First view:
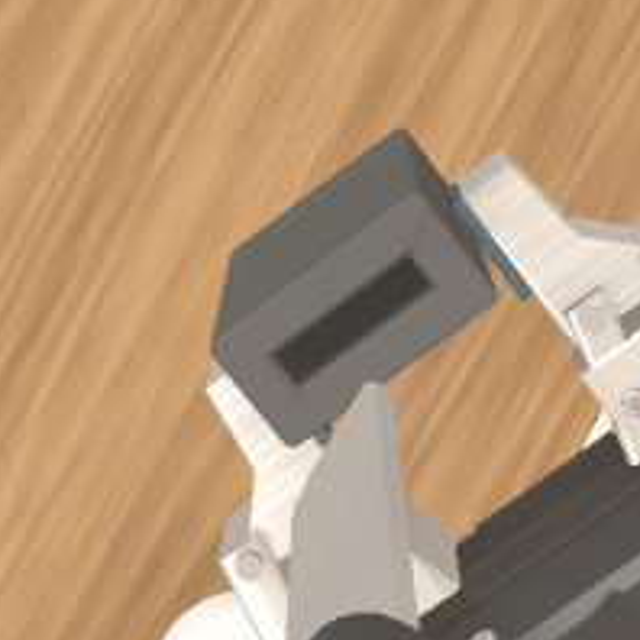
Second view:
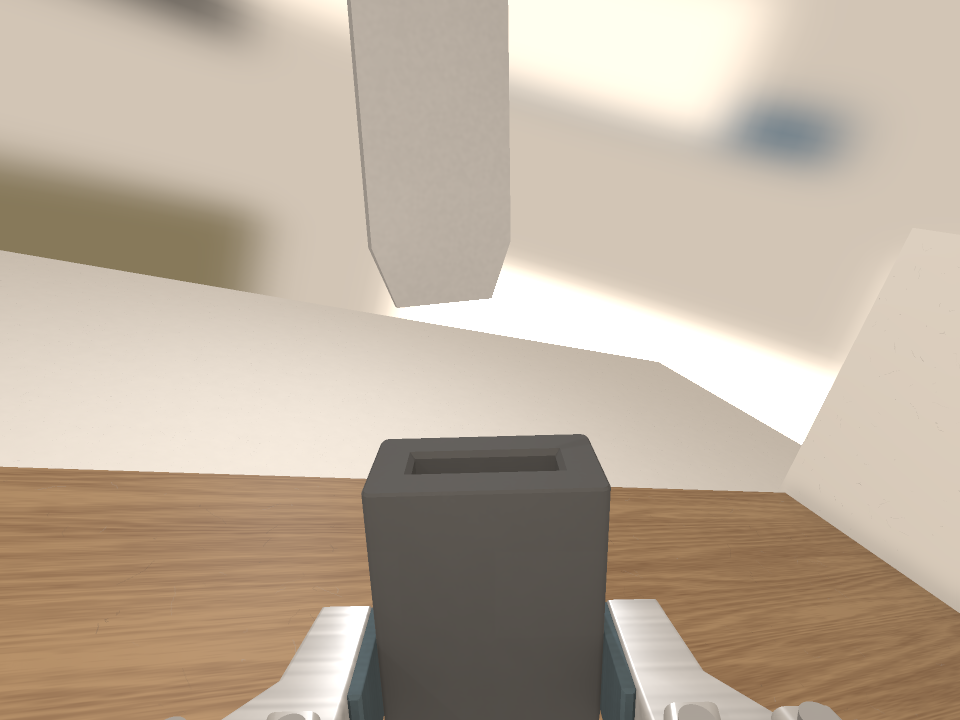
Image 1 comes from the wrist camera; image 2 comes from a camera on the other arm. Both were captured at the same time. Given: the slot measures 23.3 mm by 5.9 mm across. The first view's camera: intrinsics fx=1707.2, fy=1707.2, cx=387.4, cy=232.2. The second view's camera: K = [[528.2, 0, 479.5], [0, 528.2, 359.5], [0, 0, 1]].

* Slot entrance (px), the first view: (353, 323)
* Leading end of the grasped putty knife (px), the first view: (340, 430)
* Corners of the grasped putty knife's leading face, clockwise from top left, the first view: (365, 382), (373, 386), (316, 479), (308, 475)
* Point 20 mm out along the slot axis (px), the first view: (355, 369)
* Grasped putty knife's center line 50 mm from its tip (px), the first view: (345, 615)
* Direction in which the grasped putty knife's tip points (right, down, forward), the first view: [-0.03, -0.23, 0.97]
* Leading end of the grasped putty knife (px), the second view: (444, 302)
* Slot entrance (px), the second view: (485, 460)
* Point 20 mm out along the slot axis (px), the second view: (481, 339)
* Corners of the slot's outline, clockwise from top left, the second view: (414, 454), (555, 450), (560, 467), (410, 471)
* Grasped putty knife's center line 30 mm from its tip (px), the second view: (433, 62)
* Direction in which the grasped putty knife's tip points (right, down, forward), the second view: [0.03, 0.96, 0.29]
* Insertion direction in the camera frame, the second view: [0.03, 0.96, 0.29]
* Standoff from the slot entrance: 26 mm
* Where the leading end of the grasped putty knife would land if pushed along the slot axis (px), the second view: (452, 472)
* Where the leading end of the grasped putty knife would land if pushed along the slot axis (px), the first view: (339, 364)

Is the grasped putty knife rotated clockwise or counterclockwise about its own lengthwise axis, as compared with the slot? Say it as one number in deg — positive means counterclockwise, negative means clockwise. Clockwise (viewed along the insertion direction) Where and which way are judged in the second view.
23

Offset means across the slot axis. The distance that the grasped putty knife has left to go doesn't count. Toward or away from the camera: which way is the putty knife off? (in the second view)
Toward the camera

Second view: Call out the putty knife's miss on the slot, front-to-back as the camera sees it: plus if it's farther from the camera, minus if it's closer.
-3 mm
